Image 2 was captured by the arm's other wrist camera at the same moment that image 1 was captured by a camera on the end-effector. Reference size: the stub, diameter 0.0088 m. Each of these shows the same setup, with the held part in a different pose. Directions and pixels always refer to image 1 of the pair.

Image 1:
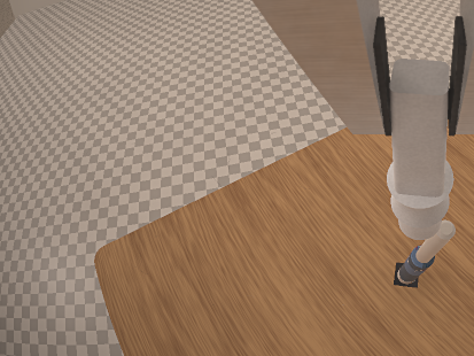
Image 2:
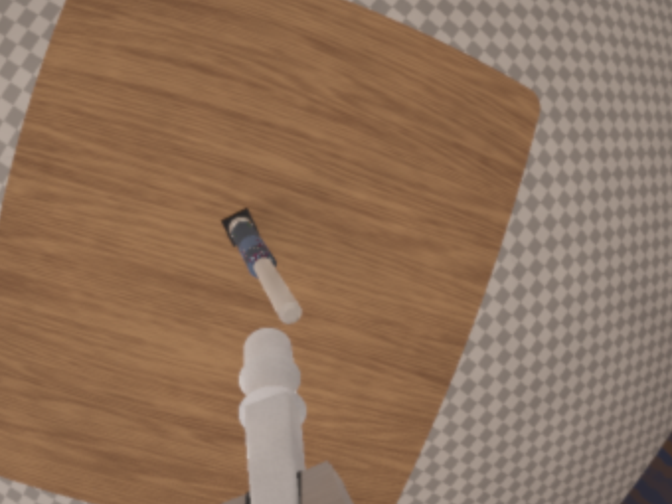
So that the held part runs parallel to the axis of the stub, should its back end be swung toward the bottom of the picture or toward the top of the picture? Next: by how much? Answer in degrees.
down, 2°

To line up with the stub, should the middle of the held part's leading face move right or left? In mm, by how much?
right, 13.0 mm
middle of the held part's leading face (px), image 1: [420, 220]
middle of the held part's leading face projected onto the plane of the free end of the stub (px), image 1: [415, 228]

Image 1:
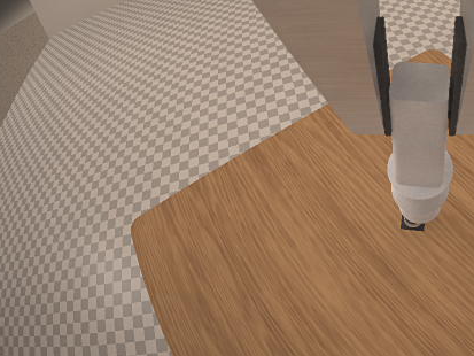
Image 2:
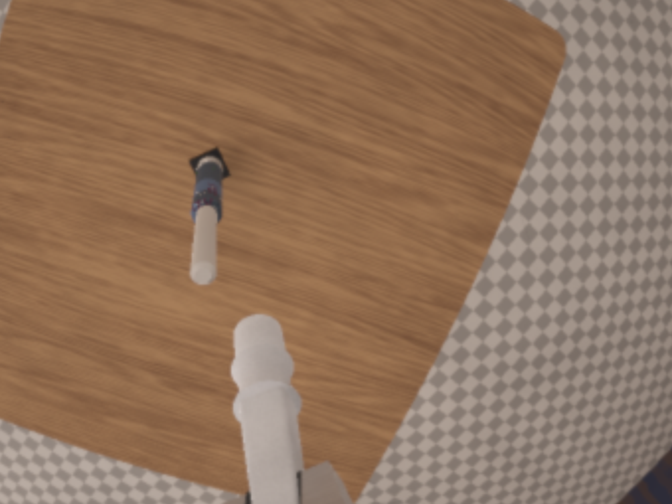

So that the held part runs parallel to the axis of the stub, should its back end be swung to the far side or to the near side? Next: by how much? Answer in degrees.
0°

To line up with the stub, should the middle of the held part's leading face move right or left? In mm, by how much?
left, 3.8 mm
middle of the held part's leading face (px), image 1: [420, 203]
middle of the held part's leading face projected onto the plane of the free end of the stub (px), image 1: [420, 206]

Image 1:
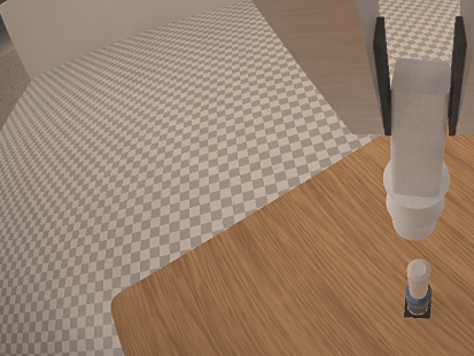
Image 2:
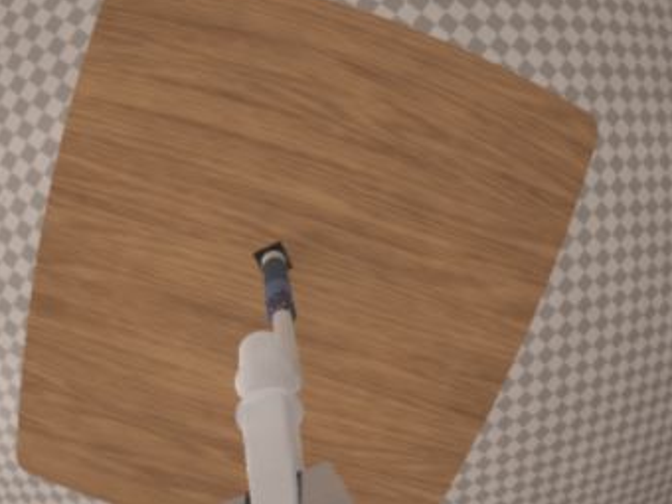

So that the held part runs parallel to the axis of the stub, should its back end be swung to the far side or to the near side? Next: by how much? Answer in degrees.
0°

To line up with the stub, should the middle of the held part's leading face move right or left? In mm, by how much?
right, 1.7 mm
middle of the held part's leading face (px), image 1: [414, 220]
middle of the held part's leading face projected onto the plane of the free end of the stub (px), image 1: [414, 220]

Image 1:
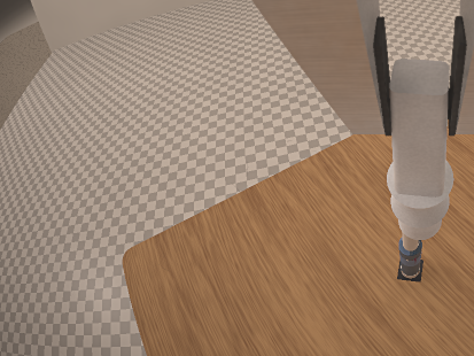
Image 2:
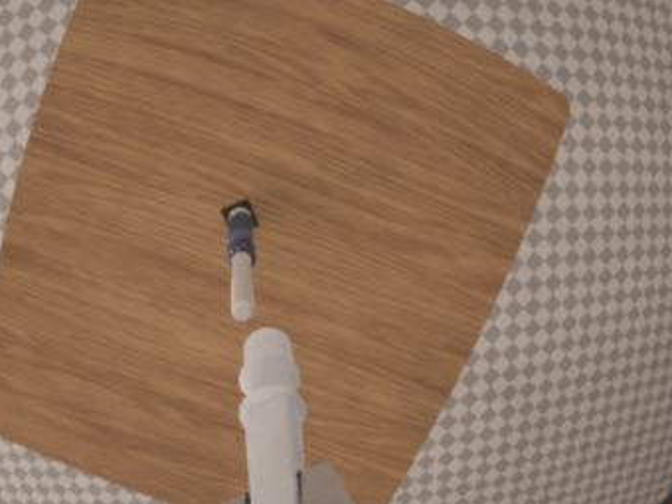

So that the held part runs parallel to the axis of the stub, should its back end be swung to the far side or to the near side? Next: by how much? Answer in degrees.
0°

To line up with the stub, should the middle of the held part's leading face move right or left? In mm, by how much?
left, 4.0 mm
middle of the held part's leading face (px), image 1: [420, 220]
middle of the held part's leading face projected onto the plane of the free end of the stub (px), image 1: [419, 231]

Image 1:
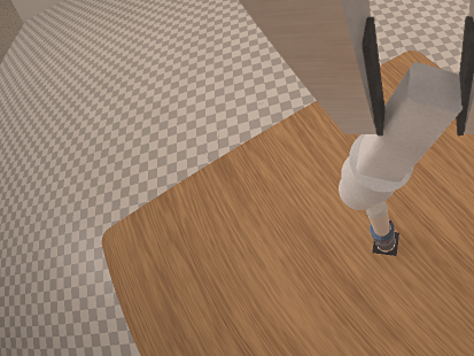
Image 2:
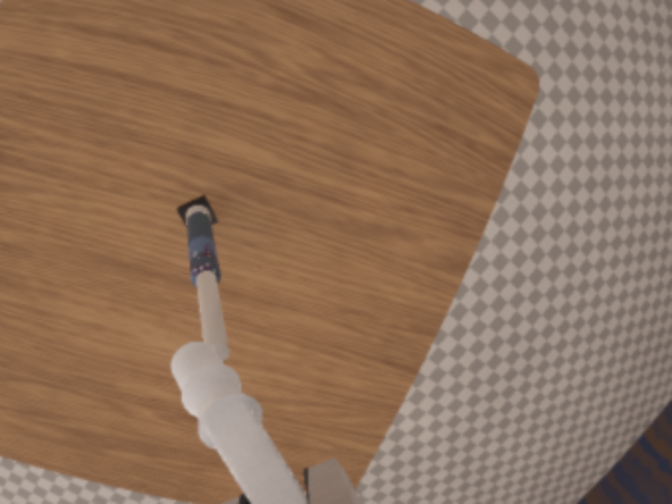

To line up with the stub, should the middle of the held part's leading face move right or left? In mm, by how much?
right, 6.4 mm
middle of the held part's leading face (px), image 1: [359, 189]
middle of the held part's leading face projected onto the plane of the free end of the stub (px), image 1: [360, 192]

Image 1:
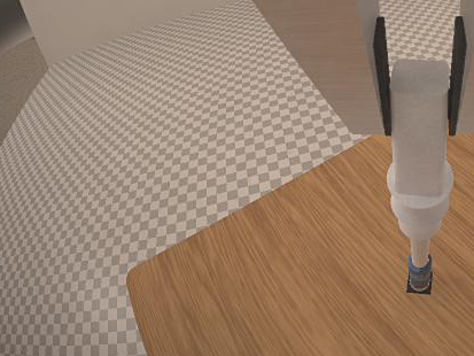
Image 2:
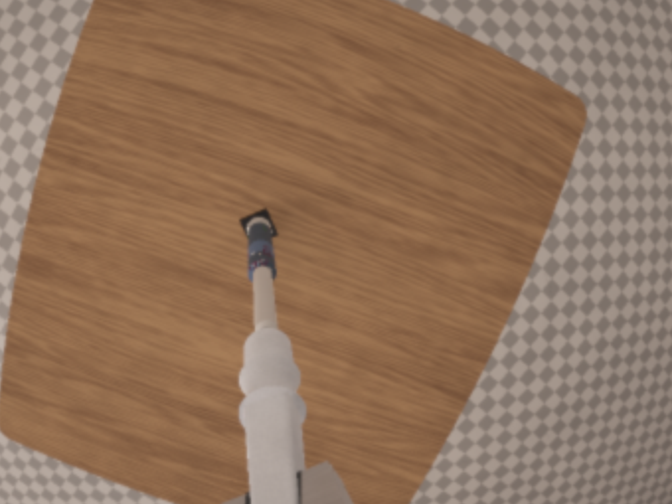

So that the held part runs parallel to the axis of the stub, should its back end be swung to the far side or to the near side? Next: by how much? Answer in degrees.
0°

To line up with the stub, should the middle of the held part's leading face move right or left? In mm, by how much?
0.0 mm
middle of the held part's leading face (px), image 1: [420, 220]
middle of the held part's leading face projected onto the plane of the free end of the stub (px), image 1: [420, 229]
